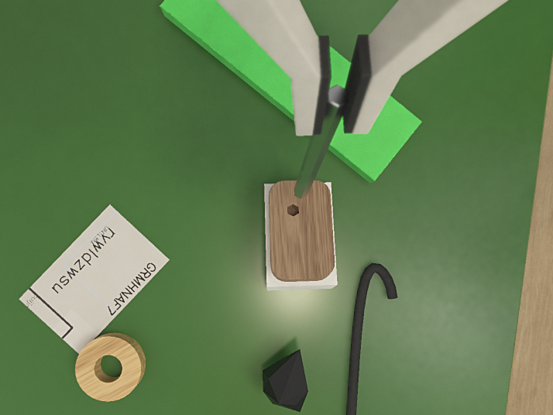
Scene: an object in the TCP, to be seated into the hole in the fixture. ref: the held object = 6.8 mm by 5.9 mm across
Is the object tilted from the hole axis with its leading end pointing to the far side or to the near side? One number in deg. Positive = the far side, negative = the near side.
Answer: -1

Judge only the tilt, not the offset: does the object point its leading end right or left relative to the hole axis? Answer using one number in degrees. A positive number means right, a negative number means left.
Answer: -3

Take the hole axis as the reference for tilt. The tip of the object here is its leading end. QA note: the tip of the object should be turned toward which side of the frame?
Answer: Right

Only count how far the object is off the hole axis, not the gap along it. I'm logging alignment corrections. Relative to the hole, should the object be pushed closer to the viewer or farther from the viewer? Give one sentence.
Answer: It should be pushed farther from the viewer.

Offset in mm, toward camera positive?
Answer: 7.6 mm

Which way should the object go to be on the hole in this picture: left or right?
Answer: left

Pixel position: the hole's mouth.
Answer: (293, 210)

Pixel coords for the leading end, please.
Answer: (300, 192)

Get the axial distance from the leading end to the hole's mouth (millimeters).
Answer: 57.2

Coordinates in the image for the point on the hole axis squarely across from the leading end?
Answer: (299, 175)

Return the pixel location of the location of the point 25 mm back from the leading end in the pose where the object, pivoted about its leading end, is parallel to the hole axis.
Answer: (304, 172)

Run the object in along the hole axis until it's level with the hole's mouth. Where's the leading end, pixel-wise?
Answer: (294, 223)
